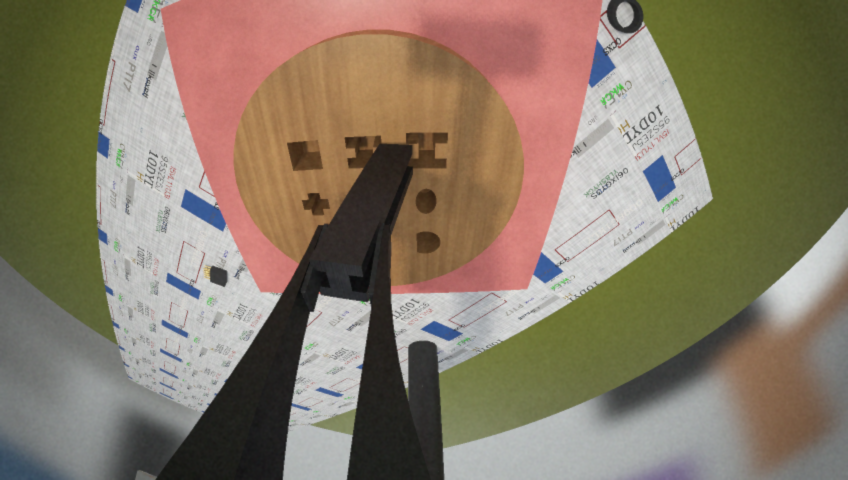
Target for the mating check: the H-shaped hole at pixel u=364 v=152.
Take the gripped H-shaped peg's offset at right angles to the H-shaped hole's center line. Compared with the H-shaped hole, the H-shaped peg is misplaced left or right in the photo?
Right
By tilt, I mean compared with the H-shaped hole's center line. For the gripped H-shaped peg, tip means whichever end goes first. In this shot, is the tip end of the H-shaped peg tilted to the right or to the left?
It's tilted to the right.
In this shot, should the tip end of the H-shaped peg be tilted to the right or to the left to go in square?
It should be tilted to the left.
